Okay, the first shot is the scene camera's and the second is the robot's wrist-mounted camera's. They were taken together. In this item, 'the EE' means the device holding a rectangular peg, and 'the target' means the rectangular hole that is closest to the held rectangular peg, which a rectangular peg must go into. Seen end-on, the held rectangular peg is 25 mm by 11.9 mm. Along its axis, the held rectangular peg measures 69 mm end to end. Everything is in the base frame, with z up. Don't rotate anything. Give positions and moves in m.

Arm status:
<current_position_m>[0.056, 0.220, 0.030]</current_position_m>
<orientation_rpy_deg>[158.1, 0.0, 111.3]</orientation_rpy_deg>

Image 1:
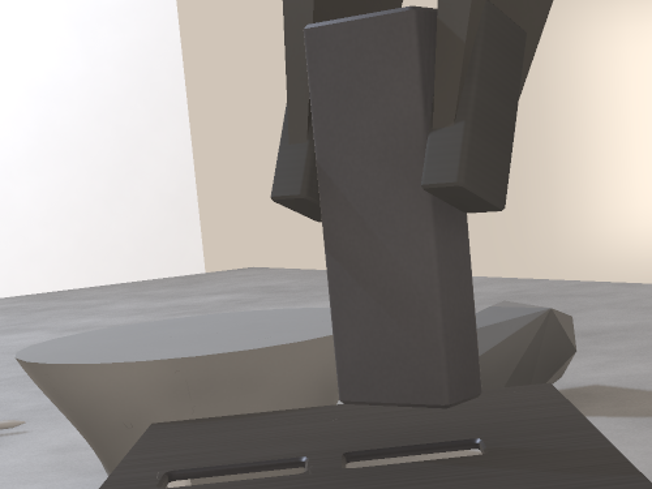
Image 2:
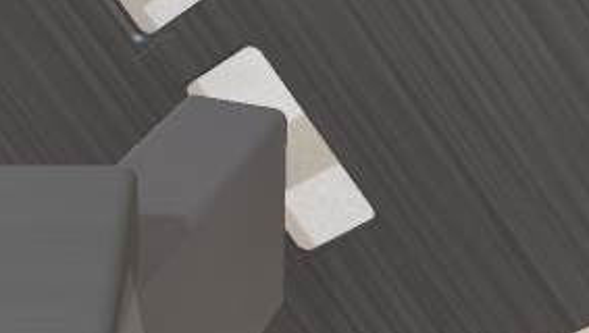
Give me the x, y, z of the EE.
[0.056, 0.220, 0.030]
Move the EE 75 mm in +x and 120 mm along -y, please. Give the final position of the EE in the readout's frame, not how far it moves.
[0.131, 0.100, 0.030]
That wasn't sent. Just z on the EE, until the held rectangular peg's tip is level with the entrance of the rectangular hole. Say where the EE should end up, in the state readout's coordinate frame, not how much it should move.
[0.056, 0.220, 0.020]
